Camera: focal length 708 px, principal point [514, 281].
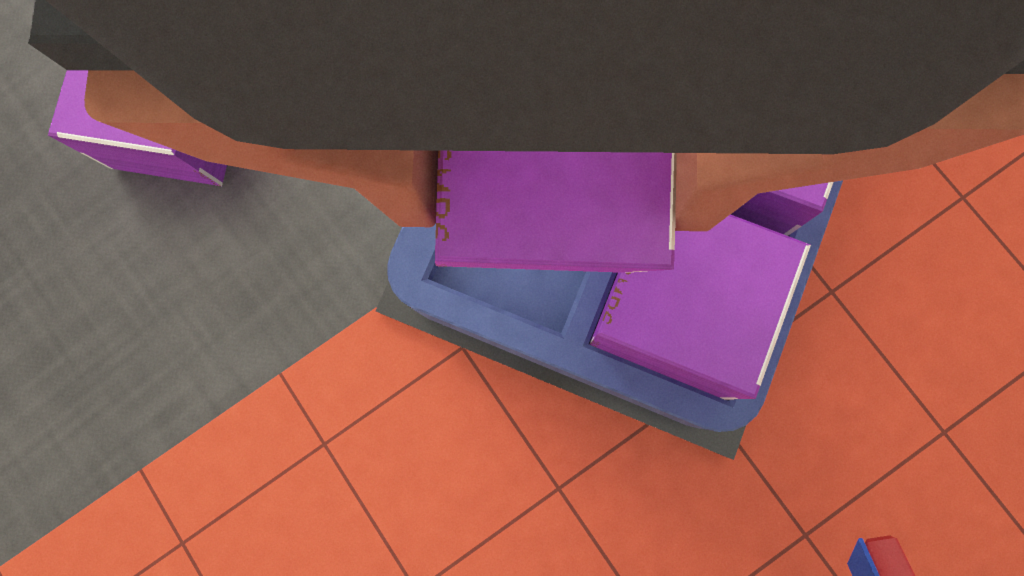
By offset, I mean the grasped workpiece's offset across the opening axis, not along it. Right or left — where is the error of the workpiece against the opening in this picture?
Right
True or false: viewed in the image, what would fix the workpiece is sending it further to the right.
False
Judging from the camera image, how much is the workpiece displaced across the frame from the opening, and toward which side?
5 mm toward the right
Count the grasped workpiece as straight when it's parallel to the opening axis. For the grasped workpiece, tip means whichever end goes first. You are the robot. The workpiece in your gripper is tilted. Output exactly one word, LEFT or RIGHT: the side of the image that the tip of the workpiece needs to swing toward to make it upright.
RIGHT
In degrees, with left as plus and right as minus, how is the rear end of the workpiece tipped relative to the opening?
-9°
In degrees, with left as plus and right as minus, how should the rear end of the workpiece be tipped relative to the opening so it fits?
+9°
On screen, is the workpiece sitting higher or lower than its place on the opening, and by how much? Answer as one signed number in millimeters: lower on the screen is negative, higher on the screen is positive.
+1 mm
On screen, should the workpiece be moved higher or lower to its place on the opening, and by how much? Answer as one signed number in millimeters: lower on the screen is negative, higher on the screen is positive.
-1 mm
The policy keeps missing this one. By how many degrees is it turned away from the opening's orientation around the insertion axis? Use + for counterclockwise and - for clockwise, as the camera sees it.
21°
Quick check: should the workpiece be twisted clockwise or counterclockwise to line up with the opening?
clockwise
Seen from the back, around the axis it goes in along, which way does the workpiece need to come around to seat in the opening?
Clockwise
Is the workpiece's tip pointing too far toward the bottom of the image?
No
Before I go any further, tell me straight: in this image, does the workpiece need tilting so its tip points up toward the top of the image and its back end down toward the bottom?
No
